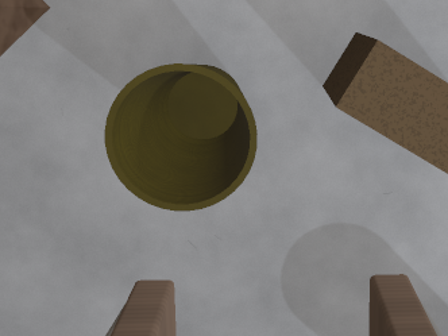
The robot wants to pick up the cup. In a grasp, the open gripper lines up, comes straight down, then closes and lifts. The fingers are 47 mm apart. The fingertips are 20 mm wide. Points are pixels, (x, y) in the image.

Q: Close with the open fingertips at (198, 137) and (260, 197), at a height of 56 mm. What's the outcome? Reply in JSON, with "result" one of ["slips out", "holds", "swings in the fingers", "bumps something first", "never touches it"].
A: {"result": "holds"}
